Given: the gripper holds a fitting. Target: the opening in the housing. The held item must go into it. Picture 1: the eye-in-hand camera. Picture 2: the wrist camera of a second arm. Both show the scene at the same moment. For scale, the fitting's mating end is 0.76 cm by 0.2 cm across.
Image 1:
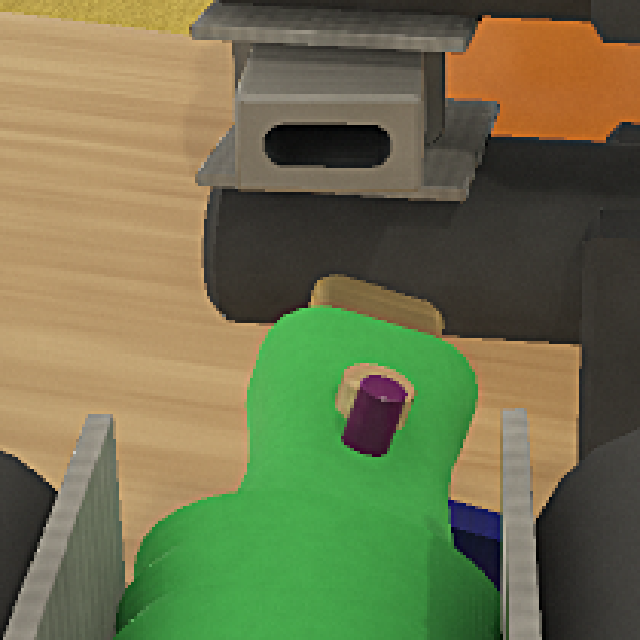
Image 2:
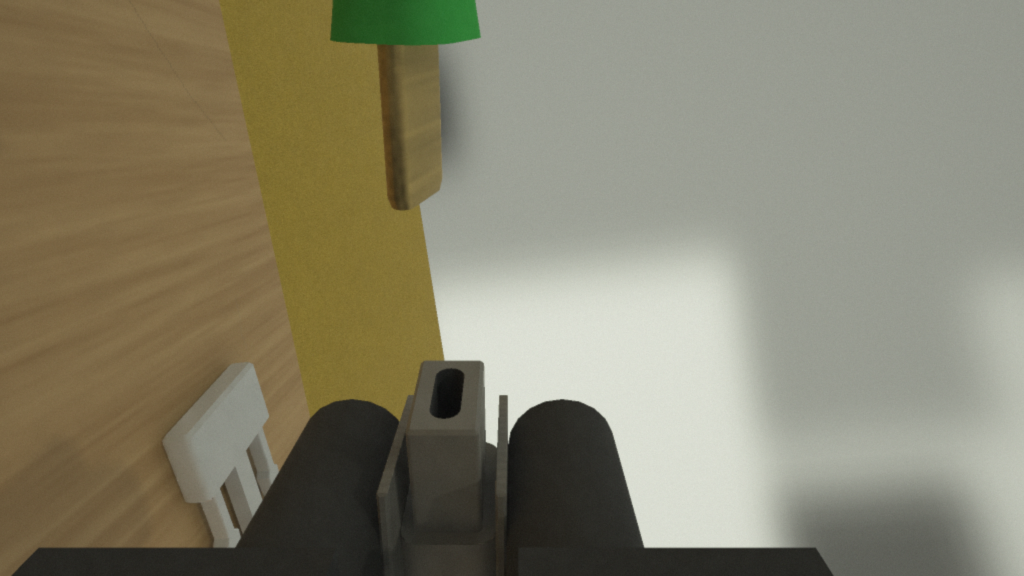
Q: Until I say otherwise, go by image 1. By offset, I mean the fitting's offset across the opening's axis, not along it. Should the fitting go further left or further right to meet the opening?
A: left
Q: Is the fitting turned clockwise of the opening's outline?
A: Yes.
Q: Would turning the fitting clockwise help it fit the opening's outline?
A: No.
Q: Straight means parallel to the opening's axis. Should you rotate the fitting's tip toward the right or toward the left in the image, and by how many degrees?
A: Toward the left, 2°
